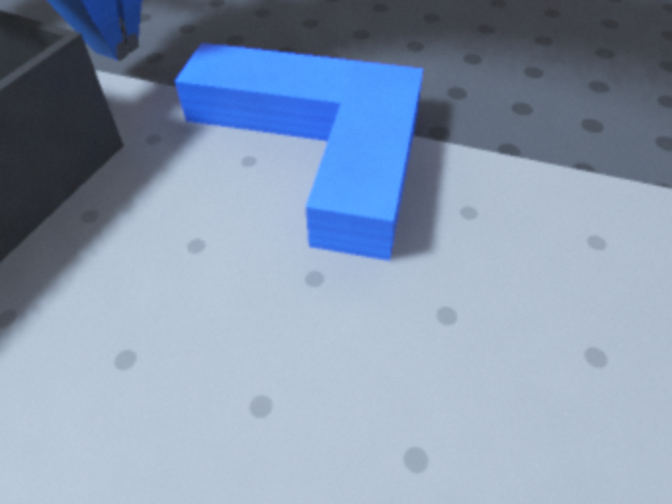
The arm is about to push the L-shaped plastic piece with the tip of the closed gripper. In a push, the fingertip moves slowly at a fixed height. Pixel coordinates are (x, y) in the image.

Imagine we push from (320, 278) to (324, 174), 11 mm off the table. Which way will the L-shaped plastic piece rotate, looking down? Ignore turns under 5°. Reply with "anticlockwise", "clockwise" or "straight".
straight
